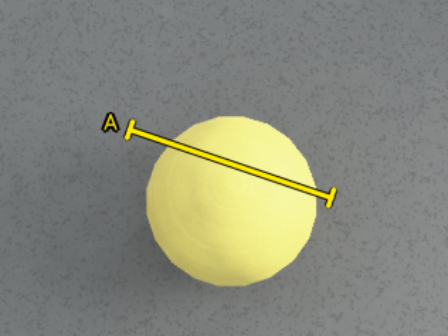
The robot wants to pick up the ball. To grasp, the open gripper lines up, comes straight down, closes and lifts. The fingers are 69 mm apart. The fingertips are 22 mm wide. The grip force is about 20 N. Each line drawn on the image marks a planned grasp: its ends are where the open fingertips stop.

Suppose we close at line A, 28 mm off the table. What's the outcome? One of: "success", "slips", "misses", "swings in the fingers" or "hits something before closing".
success
